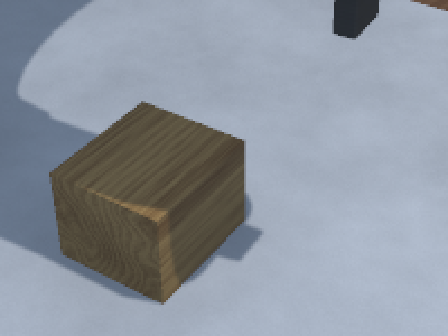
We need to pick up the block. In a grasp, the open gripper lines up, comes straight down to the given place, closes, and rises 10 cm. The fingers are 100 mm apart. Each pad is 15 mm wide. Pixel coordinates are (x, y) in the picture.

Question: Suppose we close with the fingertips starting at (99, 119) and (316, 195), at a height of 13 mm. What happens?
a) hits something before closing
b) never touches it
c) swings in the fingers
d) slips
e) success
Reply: b
